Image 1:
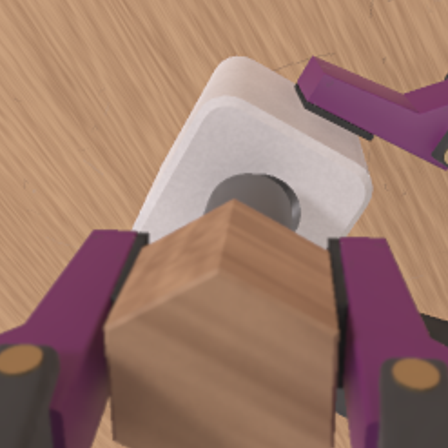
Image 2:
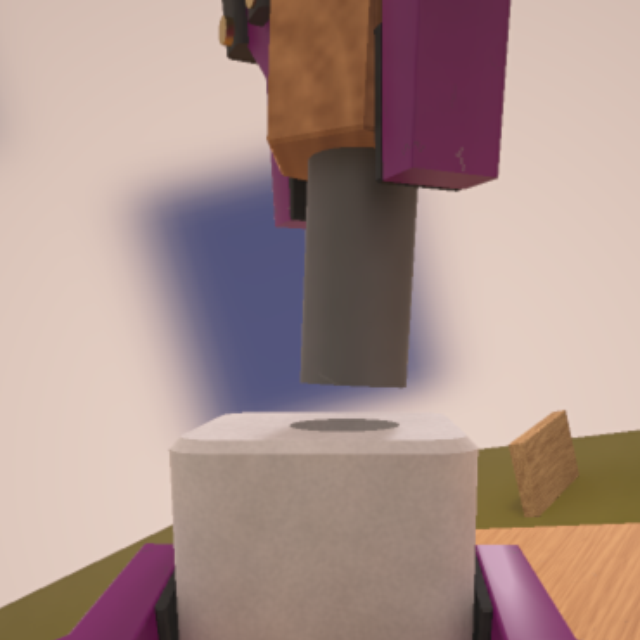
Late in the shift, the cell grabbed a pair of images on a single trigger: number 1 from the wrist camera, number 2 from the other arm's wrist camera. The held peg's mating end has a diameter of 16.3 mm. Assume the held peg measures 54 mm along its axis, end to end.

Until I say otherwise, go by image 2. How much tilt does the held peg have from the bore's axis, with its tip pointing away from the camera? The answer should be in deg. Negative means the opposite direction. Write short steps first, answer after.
If it were straight, the held peg would be seen about 87° from end-on
It's seen about 89° from end-on
Its tail end leans 89 - 87 = 2° further from the camera, so its tip points nearer to the camera
Answer: -2
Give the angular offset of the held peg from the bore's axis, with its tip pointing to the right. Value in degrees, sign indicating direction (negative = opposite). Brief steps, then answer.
Tip at (353, 384)
50 mm back along its center line: (370, 32)
If it were straight, that would be at (351, 25)
The difference has a component of 18.6 px to the right
At about 7.08 px/mm, that's 18.6 / 7.08 = 2.6 mm
Its tail end leans asin(2.6 / 50) = 3° that way, so its tip points to the left
Answer: -3
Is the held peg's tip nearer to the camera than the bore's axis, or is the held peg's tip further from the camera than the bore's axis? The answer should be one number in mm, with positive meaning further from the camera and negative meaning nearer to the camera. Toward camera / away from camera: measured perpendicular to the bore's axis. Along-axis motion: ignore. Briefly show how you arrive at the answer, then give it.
Image 2: tip at (353, 384), bore at (344, 424)
Image 1: tip at (248, 214), bore at (258, 212)
Let g be the gap along the axis, d the offset away from image 2's camera, and s the offset to the right in image 2
s ≈ 1.3 mm
In image 2 it looks 6.1 mm out along the axis: 0.99 g + 0.12 d = 6.1
In image 1 it looks -1.8 mm across the axis (right is positive): -0.92 d + 0.39 s = -1.8
Solving: g = 5.9 mm, d = 2.5 mm
Answer: +2.5
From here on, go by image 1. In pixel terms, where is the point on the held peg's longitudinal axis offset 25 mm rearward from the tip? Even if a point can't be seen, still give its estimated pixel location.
(239, 274)
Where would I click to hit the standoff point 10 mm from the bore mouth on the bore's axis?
(256, 236)
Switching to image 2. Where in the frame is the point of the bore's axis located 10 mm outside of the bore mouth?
(344, 357)
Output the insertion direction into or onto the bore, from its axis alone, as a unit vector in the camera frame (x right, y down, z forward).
[0.01, 0.98, 0.18]
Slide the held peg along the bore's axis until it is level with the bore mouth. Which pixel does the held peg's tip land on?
(353, 422)
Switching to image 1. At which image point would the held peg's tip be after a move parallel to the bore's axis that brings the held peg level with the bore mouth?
(250, 201)
